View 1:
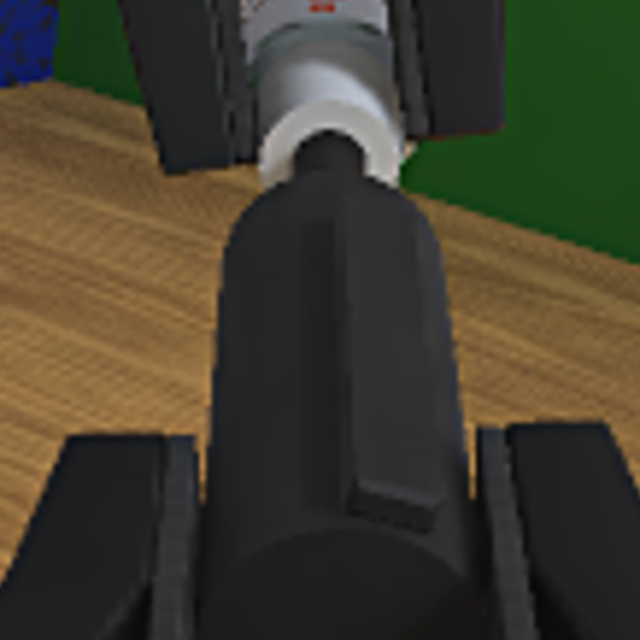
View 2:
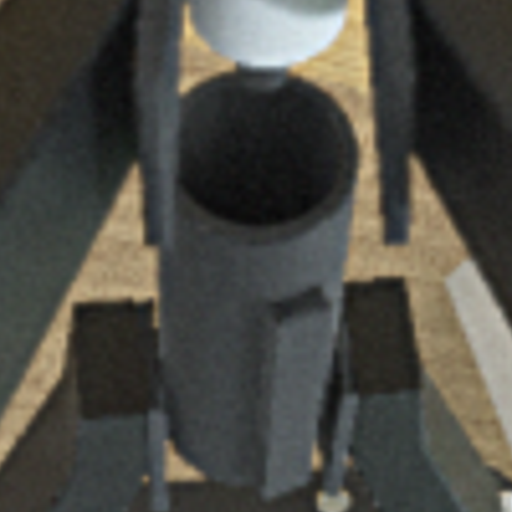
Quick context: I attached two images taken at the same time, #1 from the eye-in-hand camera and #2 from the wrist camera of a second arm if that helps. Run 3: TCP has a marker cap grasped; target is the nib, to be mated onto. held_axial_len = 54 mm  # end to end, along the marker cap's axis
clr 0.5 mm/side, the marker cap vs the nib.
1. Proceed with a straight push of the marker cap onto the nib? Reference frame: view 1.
Yes. It's lined up and straight, so guide it straight on.
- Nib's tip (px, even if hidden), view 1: [330, 208]
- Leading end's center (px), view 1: [332, 272]
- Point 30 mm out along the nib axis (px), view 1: [334, 372]
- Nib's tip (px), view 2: [262, 68]
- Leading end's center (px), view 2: [257, 152]
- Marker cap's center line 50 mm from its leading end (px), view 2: [243, 395]
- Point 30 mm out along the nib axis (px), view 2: [251, 249]
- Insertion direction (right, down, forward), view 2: [0.03, -0.63, -0.77]
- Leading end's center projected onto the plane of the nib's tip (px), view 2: [262, 68]
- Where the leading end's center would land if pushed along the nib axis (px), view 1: [330, 208]
